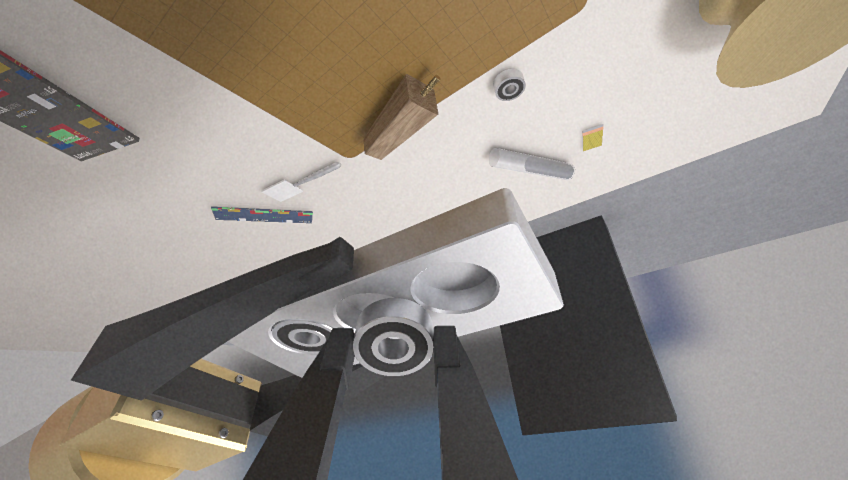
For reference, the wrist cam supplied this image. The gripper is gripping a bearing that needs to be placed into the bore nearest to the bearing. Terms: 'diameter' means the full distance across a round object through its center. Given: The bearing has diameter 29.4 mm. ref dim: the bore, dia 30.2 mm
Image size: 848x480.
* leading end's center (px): [395, 328]
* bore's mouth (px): [374, 316]
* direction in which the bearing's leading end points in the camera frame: [-0.04, -0.49, 0.87]
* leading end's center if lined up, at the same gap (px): [372, 328]
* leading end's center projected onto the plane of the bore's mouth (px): [396, 316]

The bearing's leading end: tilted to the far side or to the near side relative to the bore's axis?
far side

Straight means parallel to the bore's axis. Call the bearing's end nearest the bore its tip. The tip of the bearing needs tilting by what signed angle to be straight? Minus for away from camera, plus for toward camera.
+18°

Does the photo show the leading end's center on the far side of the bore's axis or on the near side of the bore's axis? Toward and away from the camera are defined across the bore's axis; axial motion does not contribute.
near side

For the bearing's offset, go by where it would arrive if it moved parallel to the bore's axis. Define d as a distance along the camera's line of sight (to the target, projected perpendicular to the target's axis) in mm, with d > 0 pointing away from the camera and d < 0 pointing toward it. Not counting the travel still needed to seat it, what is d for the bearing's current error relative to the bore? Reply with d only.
-1.5
